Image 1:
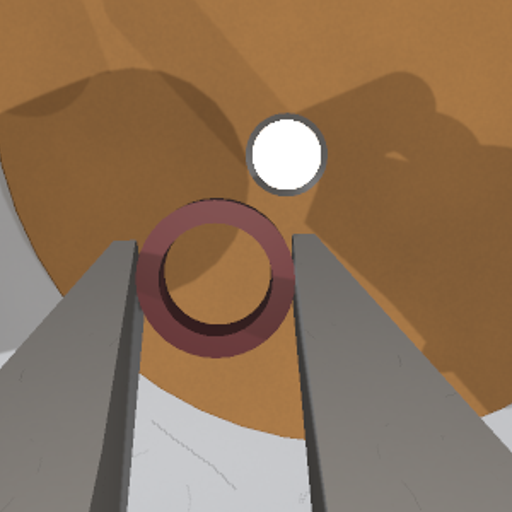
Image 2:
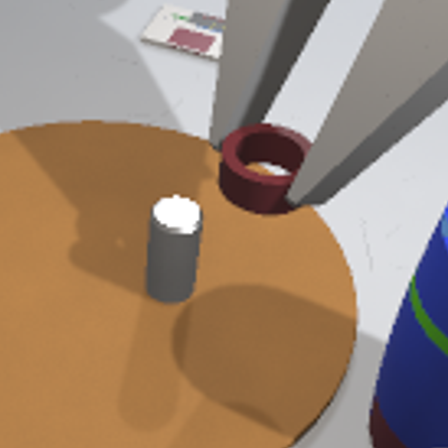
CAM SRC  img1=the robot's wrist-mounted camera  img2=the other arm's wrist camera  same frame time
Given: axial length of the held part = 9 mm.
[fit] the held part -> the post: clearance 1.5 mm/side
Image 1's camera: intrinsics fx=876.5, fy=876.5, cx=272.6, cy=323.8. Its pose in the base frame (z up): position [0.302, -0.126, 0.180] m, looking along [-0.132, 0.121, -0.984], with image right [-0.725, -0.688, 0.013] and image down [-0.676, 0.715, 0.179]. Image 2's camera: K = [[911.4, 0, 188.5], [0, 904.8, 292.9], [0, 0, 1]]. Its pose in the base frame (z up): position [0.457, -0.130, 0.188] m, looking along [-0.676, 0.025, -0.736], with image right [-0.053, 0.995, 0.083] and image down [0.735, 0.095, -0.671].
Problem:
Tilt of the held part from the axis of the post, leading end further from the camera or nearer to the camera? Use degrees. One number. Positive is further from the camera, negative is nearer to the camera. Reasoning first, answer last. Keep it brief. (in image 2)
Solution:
If it were straight, the held part would be seen about 50° from end-on
It's seen about 51° from end-on
Its tail end leans 51 - 50 = 1° further from the camera, so its leading end points nearer to the camera
So: -1

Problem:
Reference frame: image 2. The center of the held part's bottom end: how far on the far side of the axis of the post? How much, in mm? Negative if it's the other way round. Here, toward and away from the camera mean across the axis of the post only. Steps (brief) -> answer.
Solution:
Leading end at (264, 185), post at (177, 211)
Gap along the axis ≈ 7.1 mm
Pushed straight on, it lands at (260, 207)
Its miss has a component of 15.7 px further from the camera
Scale that way ≈ 2.85 px/mm
Offset = 15.7 / 2.85 = 5.5 mm
So: +5.5
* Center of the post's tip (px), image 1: (286, 155)
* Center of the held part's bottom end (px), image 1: (217, 272)
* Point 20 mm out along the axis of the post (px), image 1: (291, 153)
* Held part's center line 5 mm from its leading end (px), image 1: (216, 276)
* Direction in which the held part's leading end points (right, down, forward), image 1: [-0.03, -0.17, 0.98]
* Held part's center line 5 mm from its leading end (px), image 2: (267, 168)
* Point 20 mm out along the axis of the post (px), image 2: (184, 144)
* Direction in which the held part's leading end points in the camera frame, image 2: [-0.07, 0.68, 0.73]
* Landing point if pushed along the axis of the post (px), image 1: (220, 266)
